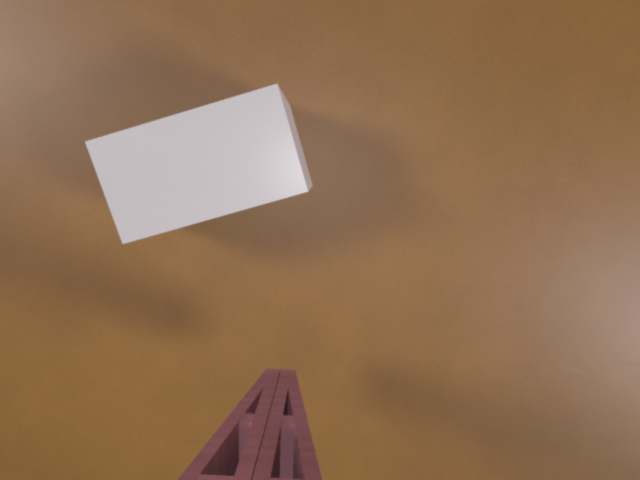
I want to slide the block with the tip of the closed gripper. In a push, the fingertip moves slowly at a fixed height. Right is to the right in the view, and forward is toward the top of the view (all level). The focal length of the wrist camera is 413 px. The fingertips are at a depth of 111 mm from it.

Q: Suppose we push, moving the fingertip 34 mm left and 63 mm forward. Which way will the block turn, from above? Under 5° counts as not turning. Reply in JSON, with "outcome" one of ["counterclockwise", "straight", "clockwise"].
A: {"outcome": "clockwise"}

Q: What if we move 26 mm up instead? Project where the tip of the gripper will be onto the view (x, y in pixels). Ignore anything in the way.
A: (266, 456)
